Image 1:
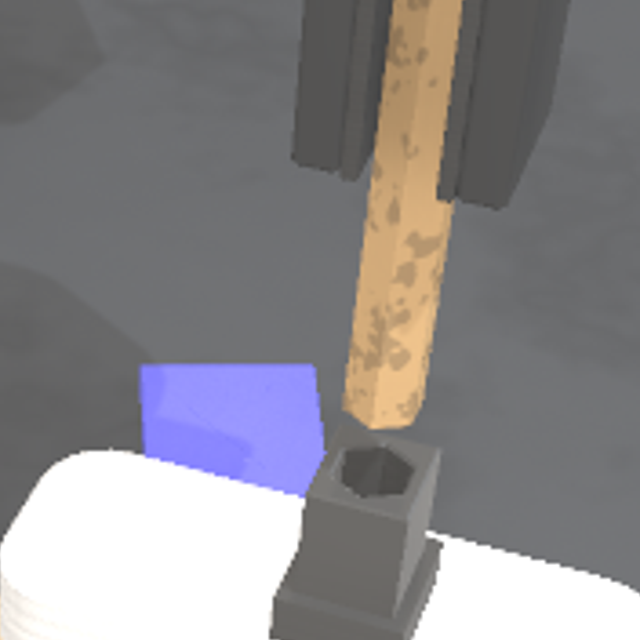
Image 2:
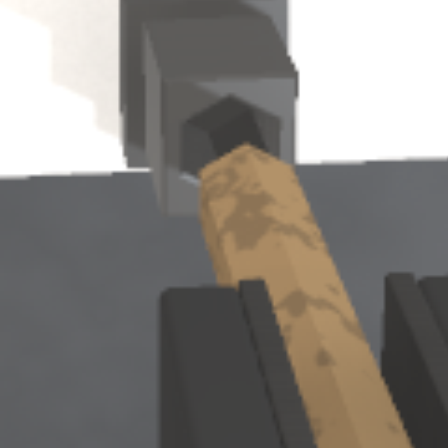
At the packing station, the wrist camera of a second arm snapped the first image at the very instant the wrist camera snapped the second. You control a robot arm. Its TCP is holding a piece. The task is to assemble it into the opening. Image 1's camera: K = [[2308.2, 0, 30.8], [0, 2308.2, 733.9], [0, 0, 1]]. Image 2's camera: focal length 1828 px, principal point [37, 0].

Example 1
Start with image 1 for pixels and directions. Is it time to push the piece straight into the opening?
Yes. It's lined up and straight, so guide it straight in.
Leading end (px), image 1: [382, 407]
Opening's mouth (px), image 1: [373, 469]
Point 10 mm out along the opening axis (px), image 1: [382, 405]
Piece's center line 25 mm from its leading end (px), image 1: [407, 232]
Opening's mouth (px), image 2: [229, 147]
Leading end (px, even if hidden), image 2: [244, 190]
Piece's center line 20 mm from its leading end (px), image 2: [281, 294]
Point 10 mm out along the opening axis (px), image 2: [245, 191]
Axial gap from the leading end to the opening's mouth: 9.7 mm
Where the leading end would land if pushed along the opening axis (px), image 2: [229, 147]
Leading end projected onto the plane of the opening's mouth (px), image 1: [373, 469]

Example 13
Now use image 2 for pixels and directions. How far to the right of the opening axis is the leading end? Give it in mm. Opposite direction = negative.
-0.1
